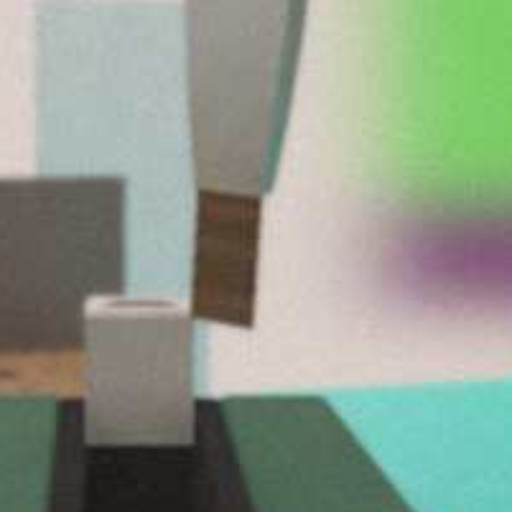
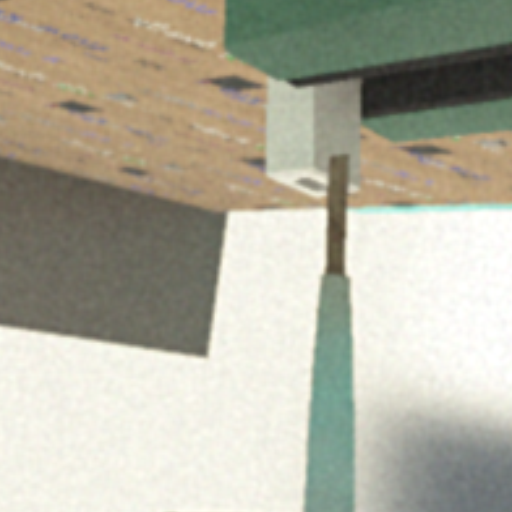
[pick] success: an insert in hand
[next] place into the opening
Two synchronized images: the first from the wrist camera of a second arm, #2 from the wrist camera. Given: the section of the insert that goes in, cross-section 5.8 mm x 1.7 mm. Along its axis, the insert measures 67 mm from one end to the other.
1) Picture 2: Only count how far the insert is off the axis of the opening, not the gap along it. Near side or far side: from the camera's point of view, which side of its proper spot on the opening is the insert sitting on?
Near side

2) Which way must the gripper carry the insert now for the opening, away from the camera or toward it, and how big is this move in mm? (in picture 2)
Away from the camera, 9 mm.

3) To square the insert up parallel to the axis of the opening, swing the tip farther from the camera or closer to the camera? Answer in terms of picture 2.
closer

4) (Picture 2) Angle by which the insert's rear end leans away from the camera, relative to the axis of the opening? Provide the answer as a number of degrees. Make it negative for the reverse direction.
-2

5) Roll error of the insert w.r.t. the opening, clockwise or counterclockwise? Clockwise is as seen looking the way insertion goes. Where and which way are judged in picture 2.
clockwise

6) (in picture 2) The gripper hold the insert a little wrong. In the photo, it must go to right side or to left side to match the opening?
Left side

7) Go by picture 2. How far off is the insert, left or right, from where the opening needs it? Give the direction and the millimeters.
2 mm right

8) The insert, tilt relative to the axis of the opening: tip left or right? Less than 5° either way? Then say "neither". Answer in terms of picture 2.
neither
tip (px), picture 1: [225, 322]
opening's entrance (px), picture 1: [139, 303]
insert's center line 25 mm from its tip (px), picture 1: [245, 12]
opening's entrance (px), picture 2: [314, 185]
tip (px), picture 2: [338, 162]
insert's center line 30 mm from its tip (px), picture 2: [327, 498]
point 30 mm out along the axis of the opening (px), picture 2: [310, 495]
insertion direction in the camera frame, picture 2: [0.02, -0.99, 0.12]
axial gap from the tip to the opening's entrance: 0 mm
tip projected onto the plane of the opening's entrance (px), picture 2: [338, 160]
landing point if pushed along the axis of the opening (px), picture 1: [224, 324]
